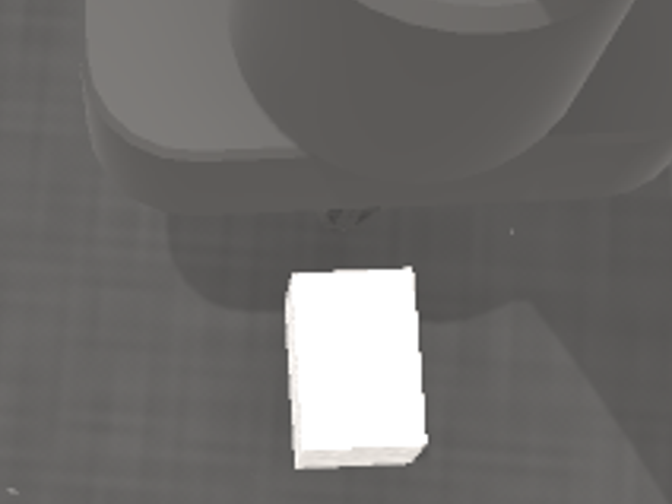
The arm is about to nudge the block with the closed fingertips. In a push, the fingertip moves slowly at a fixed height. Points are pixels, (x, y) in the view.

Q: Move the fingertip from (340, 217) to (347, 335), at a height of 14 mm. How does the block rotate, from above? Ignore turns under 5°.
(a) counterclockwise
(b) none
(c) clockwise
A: b
